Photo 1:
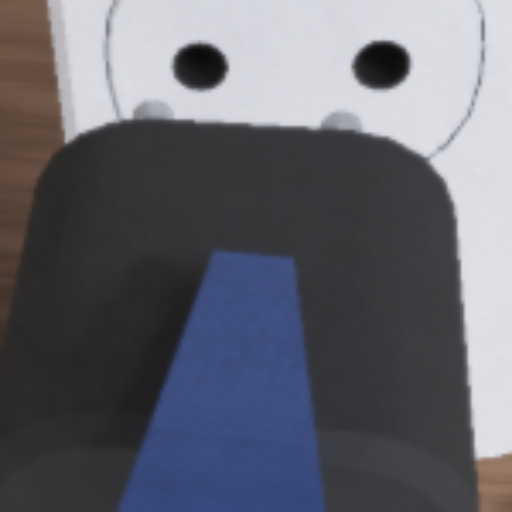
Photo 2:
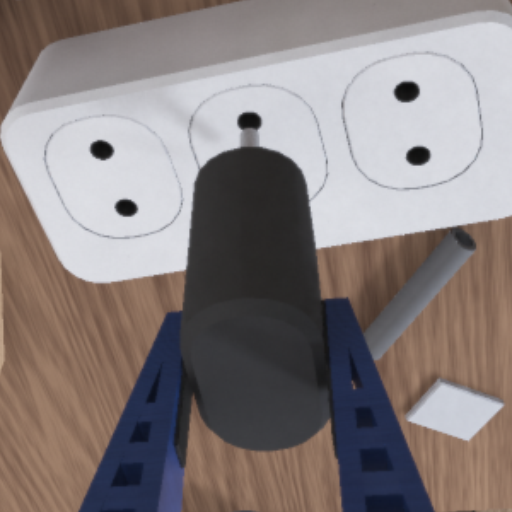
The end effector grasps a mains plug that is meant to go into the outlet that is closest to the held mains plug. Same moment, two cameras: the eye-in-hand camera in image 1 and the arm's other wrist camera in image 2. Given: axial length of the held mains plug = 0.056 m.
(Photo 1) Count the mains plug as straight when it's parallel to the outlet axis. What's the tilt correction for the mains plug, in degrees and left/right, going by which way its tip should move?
2° right
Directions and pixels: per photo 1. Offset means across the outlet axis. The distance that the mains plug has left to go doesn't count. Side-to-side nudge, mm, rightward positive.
3.7 mm
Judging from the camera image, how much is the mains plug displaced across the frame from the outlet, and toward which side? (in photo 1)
3.7 mm toward the left
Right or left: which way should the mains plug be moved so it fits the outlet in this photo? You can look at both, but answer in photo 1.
right
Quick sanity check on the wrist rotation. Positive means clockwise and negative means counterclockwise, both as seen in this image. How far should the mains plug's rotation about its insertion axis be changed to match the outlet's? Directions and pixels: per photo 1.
-6°
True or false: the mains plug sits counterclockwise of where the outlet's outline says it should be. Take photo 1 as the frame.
False.
